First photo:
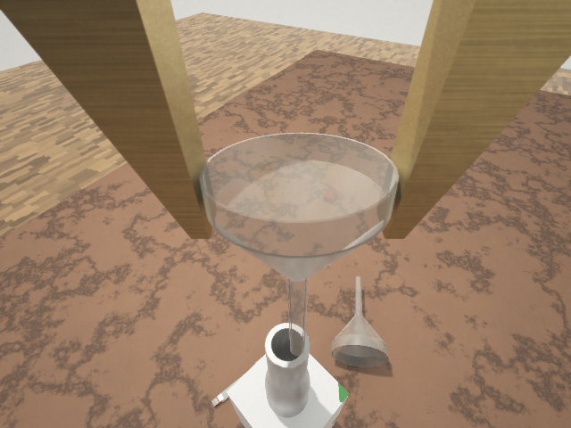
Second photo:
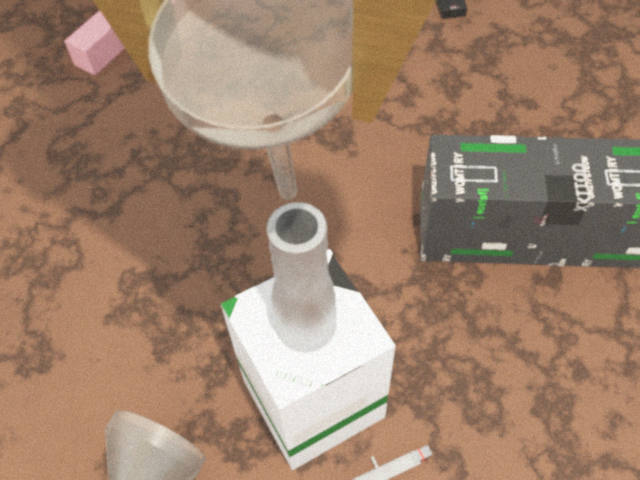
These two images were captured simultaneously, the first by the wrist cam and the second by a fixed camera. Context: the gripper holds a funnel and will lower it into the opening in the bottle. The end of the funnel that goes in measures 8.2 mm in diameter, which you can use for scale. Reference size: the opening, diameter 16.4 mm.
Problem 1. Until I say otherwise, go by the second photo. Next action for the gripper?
Swing the funnel's top 3° to the right and 10° away from the viewer, pivoting on its tip. Shift the funnel 8.0 mm toward the viewer. Then guide it straight in.
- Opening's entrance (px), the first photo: (287, 344)
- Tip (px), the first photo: (297, 349)
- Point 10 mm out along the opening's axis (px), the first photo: (287, 335)
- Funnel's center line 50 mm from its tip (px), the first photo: (297, 270)
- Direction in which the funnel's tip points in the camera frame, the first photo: [0.02, 0.82, 0.57]
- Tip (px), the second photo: (288, 191)
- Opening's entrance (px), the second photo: (296, 226)
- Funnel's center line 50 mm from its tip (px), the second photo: (272, 120)
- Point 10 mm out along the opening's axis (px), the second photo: (295, 211)
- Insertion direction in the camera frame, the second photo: [0.03, 0.53, 0.85]
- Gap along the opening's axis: 11.4 mm
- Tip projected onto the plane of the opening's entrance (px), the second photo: (290, 209)
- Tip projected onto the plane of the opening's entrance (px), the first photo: (296, 358)
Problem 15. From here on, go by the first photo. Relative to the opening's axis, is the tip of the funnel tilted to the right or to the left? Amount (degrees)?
Right, 1°
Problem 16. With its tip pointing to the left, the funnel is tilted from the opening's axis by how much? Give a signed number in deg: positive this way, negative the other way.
-1
